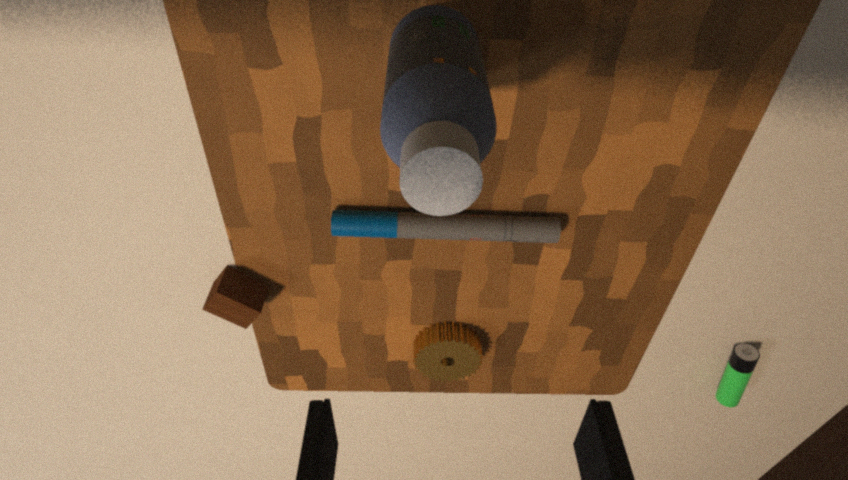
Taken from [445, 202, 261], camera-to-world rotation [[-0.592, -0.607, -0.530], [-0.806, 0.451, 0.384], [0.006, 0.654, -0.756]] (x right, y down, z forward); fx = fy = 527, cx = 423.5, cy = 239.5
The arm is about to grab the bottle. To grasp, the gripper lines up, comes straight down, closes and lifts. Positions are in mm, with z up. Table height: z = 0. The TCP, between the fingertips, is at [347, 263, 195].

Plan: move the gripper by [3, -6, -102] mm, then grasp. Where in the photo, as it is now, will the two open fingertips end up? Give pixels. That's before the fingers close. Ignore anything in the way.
[374, 166] and [530, 167]

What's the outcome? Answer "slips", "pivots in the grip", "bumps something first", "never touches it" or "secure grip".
secure grip

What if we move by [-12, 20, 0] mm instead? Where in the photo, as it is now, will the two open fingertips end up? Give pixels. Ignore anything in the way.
[309, 464] and [531, 464]

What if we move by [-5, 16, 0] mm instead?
[301, 449] and [531, 449]

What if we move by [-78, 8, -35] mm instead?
[472, 430] and [629, 430]

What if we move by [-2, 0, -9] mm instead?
[344, 393] and [576, 394]

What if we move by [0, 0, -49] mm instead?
[353, 277] and [544, 278]

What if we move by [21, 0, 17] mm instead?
[250, 458] and [555, 458]

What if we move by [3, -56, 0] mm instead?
[539, 323] and [838, 324]
